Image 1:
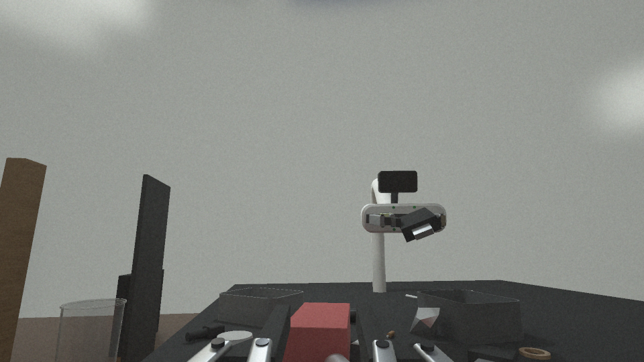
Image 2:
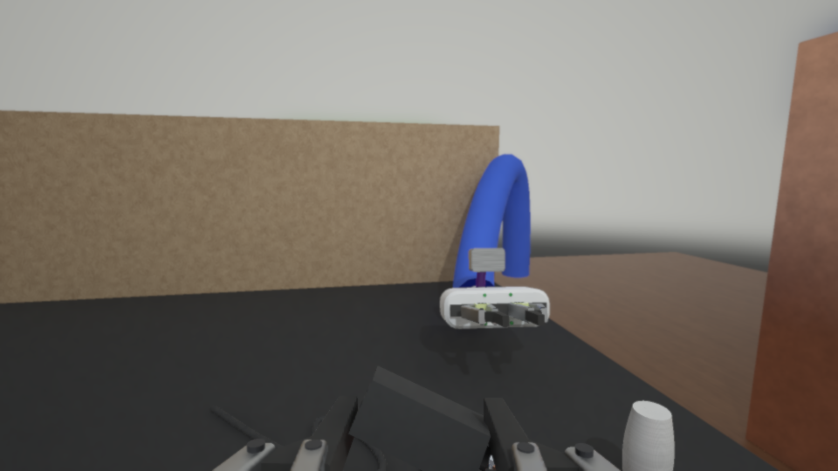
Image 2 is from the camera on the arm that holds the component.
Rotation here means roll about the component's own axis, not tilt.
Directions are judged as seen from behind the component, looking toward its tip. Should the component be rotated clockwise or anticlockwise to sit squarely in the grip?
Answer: anticlockwise
